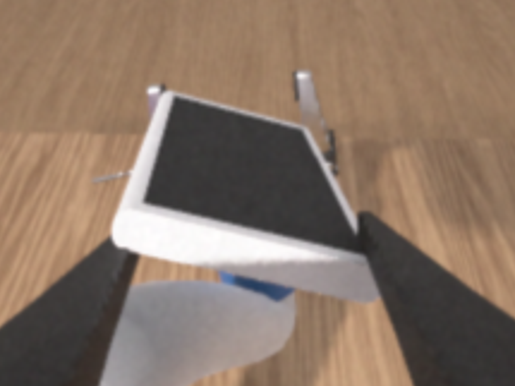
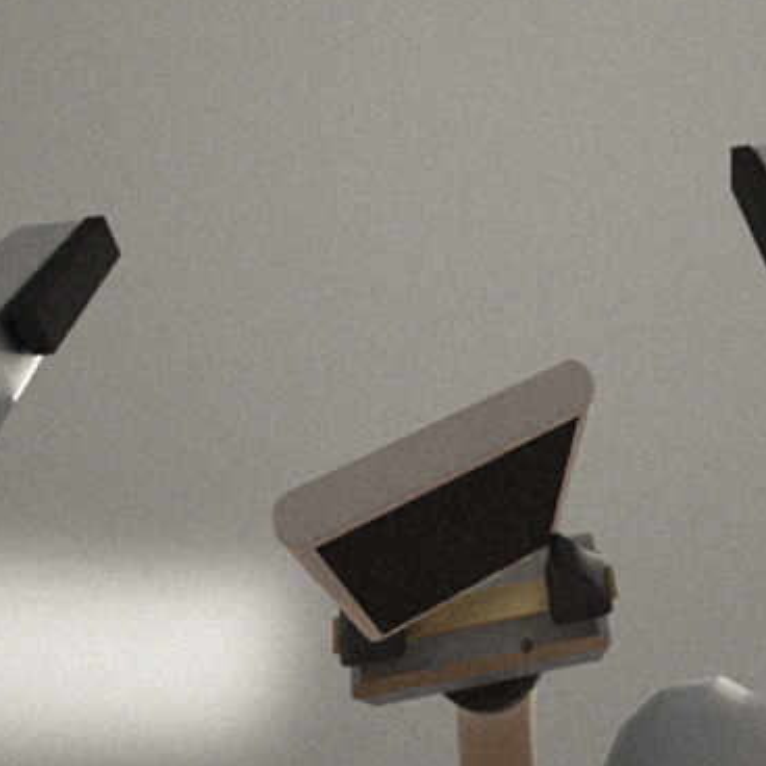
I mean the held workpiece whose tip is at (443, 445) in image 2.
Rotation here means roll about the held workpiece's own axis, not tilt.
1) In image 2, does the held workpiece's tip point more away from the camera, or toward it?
Toward
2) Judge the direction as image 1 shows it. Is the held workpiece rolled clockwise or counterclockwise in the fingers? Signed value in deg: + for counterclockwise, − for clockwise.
-17
